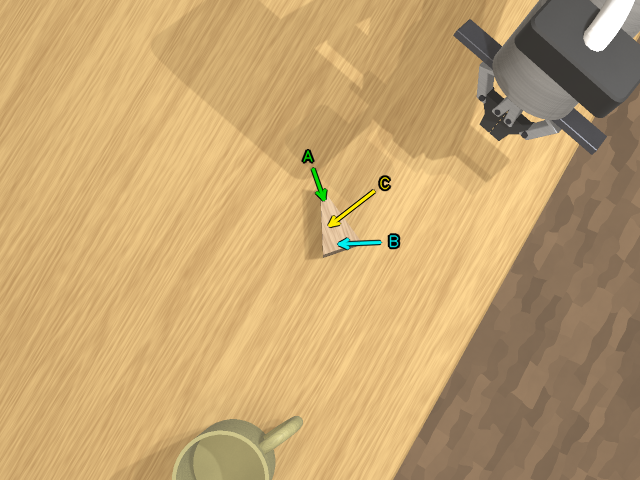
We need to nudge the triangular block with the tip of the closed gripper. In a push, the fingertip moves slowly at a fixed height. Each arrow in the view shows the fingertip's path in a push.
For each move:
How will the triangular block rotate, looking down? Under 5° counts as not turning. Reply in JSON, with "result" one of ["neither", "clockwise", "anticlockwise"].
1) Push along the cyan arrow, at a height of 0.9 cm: {"result": "clockwise"}
